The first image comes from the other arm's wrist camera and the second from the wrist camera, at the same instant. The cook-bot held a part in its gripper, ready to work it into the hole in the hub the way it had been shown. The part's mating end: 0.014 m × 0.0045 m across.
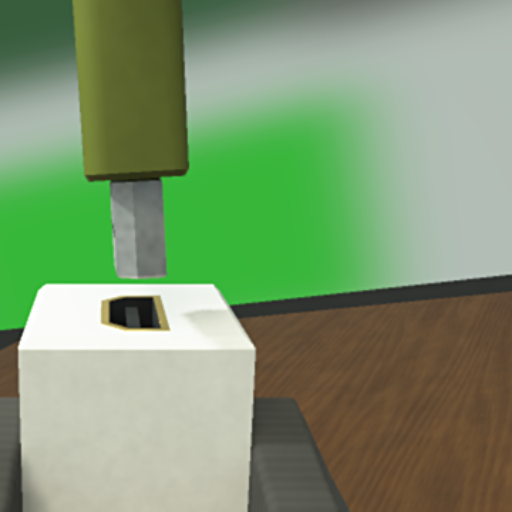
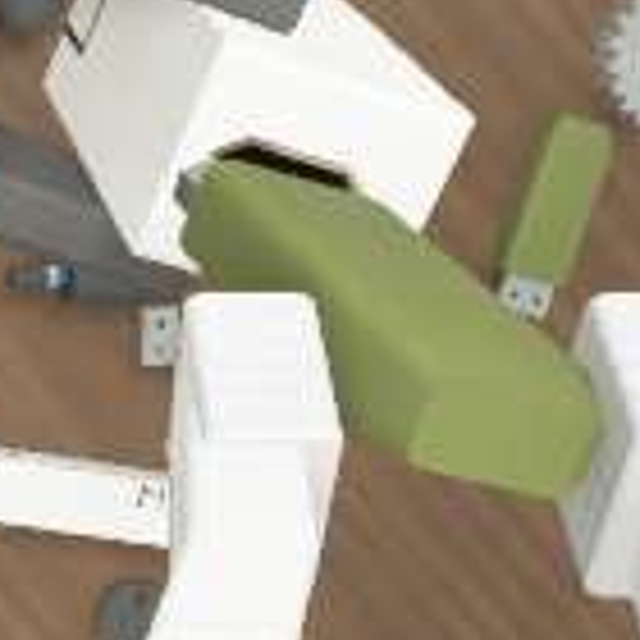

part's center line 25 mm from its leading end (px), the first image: (123, 5)
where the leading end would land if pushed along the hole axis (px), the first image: (137, 325)
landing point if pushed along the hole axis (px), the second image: (230, 169)

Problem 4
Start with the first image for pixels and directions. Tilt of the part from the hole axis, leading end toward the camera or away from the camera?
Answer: toward

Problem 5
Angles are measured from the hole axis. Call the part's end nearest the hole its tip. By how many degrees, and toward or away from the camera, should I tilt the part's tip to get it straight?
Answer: 4 degrees, away from the camera.

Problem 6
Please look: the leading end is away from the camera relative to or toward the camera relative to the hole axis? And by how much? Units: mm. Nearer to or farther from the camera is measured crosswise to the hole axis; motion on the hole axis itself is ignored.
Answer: toward, 5.8 mm

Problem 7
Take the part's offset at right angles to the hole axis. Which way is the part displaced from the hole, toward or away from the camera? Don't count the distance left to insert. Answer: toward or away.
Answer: toward
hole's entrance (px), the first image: (132, 311)

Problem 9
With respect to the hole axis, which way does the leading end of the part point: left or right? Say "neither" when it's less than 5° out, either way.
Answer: neither
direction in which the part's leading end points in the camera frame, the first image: [0.06, 0.98, 0.19]
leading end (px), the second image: (245, 191)

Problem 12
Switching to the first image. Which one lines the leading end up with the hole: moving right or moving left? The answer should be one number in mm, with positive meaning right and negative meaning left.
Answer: -0.5

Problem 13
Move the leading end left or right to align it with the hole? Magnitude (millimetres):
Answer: left, 0.5 mm
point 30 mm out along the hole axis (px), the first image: (135, 14)
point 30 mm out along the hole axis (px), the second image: (391, 321)
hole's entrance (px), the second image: (286, 183)
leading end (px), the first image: (138, 270)
